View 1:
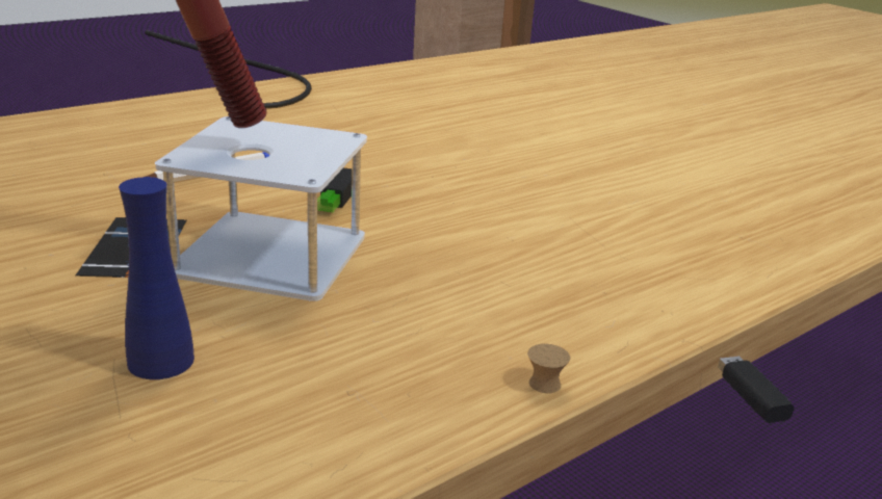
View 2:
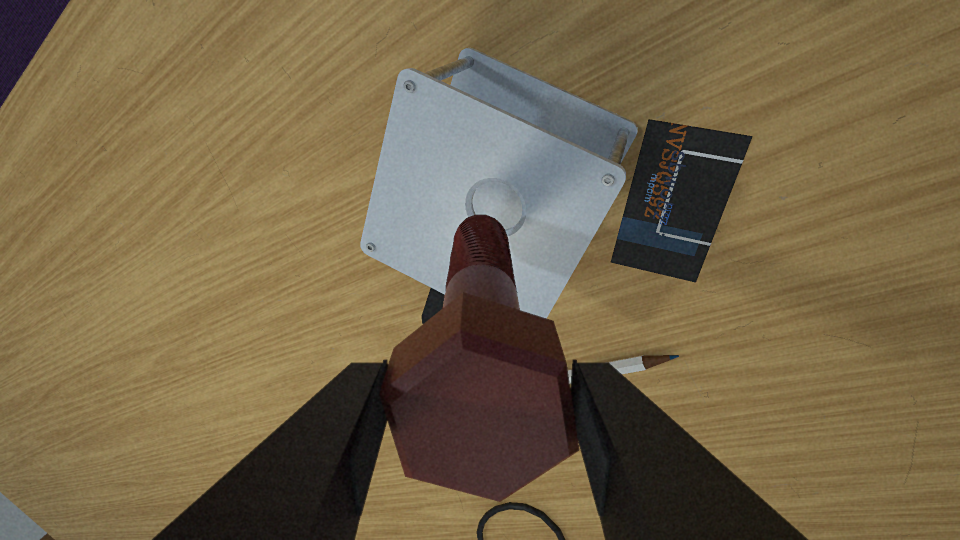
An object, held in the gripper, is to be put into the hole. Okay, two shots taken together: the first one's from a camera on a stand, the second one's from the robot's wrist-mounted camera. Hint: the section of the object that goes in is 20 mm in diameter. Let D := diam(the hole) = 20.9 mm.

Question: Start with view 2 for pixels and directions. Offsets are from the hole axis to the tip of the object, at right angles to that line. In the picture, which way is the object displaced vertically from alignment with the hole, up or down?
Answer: Down
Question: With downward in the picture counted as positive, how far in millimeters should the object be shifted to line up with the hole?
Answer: -5 mm
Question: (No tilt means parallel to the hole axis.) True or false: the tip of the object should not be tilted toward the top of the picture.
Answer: False
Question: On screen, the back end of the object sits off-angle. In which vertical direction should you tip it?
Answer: Down
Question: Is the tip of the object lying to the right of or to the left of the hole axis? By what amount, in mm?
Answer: 0 mm
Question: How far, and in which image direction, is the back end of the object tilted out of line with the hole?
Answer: 18.8° to the right
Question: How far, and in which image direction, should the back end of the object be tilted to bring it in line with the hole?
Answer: 18.8° to the left
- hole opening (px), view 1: (250, 151)
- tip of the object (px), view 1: (250, 118)
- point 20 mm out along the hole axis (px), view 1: (248, 115)
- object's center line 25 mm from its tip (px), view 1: (232, 78)
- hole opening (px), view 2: (495, 208)
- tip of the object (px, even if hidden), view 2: (480, 239)
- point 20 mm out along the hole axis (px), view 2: (478, 230)
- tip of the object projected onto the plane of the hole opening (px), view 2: (494, 221)
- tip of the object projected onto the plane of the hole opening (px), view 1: (251, 148)
